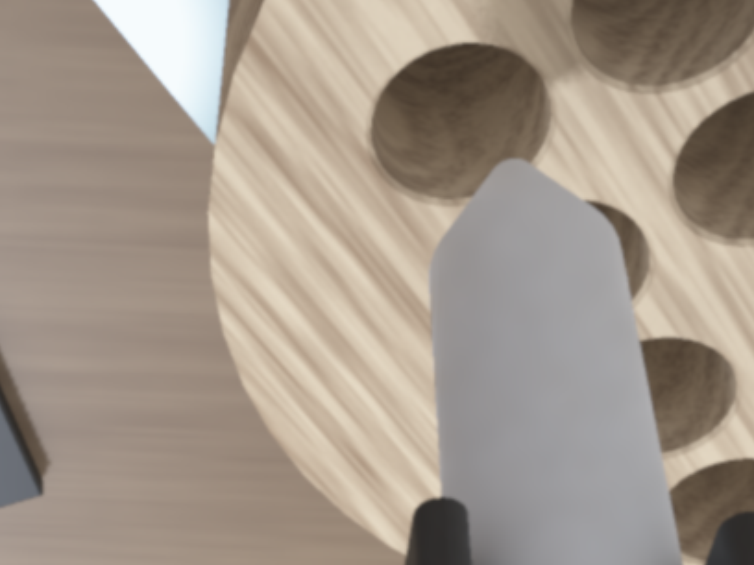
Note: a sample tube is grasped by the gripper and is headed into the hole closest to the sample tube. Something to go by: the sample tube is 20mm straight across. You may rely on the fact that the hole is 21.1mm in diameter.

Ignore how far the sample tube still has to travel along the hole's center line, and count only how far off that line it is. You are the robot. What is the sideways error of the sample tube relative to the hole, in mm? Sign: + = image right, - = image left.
+5.2 mm
